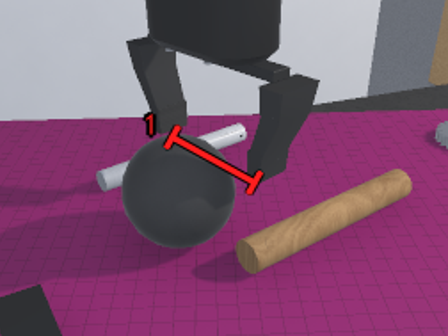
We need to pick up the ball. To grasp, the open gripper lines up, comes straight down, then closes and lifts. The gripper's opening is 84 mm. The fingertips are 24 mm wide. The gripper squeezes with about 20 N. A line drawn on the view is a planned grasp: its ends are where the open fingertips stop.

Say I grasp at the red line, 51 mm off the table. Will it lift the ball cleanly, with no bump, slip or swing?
No
